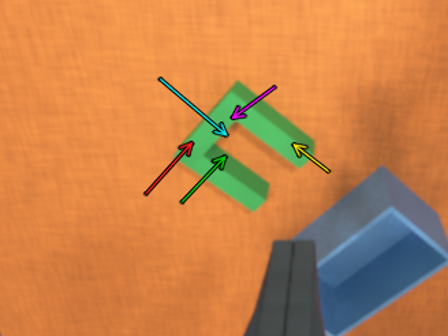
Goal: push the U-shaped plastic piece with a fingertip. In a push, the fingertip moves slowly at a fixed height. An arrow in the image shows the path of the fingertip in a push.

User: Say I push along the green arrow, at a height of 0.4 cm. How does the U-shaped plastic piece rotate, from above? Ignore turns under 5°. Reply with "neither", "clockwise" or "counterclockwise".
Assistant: neither
